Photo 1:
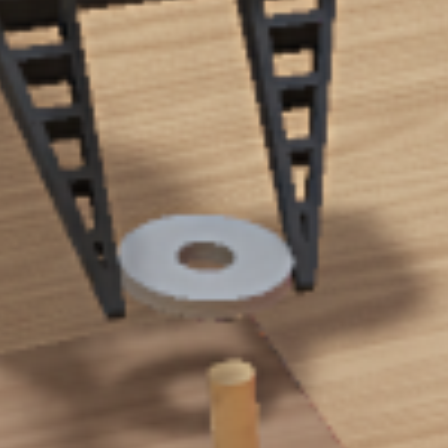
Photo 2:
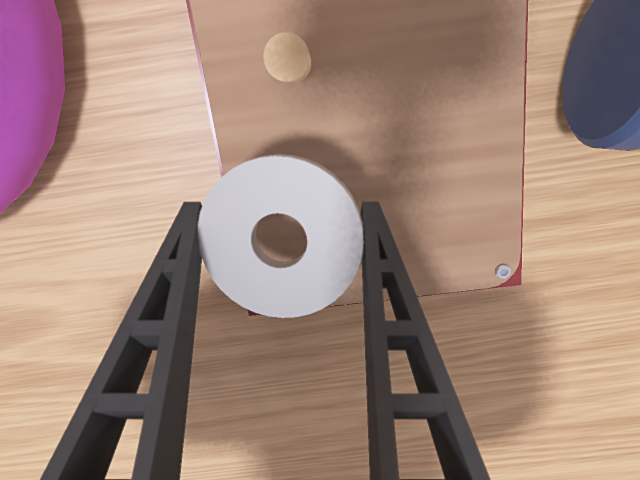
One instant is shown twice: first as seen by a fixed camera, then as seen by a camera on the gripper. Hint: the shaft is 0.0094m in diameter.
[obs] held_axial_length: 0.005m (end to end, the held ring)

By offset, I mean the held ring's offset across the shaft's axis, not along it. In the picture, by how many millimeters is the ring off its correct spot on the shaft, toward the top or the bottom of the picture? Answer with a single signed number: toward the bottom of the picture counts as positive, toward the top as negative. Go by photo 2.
+38 mm
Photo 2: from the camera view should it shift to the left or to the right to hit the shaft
to the right
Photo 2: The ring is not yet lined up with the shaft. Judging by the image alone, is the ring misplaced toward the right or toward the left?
Toward the left
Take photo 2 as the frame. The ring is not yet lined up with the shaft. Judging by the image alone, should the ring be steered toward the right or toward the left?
Toward the right
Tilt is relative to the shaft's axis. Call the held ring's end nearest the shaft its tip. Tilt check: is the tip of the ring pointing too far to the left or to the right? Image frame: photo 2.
right
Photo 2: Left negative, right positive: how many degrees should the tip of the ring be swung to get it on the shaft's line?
-6°
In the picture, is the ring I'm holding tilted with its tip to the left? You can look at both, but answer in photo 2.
No
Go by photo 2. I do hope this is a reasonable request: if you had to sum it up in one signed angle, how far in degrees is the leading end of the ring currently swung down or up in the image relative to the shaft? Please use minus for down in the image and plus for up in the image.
-3°
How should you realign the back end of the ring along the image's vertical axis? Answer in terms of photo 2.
Tilt it down
